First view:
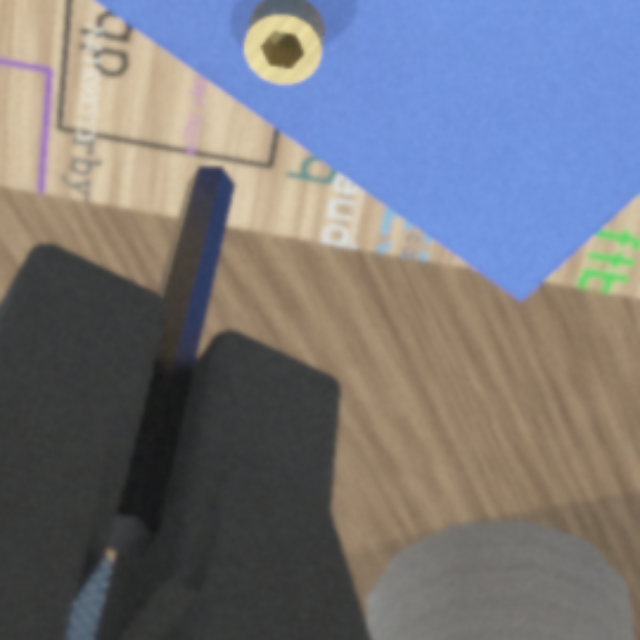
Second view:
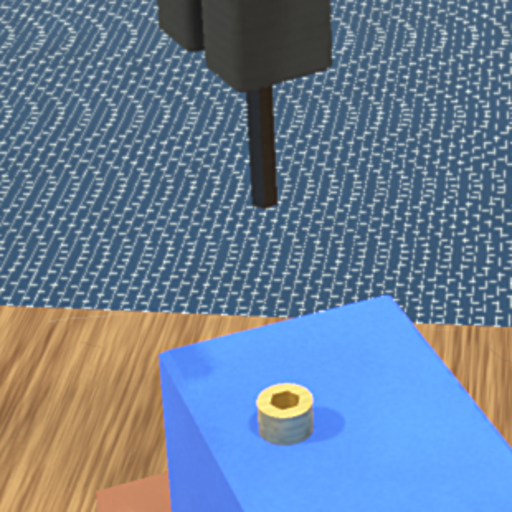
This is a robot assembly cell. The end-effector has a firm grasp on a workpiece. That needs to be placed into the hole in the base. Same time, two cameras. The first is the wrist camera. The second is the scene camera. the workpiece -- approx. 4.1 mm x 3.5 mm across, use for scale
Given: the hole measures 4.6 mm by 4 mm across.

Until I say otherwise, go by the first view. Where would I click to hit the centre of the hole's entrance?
(282, 50)
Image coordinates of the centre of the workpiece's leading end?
(212, 182)
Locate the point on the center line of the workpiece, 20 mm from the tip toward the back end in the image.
(176, 325)
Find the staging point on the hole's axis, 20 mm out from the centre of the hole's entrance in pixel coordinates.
(263, 149)
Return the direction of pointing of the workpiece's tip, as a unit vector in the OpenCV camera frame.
[0.02, -0.56, 0.83]
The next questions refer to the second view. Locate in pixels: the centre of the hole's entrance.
(284, 400)
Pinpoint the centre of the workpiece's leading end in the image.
(265, 202)
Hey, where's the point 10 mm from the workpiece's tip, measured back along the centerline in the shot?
(261, 137)
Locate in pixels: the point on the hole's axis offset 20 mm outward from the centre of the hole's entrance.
(279, 280)
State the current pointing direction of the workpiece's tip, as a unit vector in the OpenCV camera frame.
[0.02, 0.91, 0.42]
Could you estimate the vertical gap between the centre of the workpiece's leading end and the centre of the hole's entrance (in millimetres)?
30 mm
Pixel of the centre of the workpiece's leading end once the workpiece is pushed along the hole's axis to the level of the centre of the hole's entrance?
(273, 384)
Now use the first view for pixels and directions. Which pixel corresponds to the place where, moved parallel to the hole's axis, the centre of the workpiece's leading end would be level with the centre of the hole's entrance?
(249, 27)
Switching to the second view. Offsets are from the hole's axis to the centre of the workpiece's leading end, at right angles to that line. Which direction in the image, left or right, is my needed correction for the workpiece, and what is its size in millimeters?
Right, 1 mm
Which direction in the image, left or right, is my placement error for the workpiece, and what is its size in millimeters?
Left, 1 mm
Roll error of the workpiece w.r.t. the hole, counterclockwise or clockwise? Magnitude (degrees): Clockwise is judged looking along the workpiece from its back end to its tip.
counterclockwise, 8°
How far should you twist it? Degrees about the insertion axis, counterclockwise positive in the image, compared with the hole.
-8
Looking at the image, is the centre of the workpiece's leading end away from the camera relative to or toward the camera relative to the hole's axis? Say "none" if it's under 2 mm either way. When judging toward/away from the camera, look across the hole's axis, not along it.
away
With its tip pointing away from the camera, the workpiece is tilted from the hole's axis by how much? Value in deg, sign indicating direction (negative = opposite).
0
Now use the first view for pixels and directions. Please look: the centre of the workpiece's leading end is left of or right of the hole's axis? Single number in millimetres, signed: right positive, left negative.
-4
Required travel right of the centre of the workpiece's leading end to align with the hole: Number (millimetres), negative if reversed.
+4
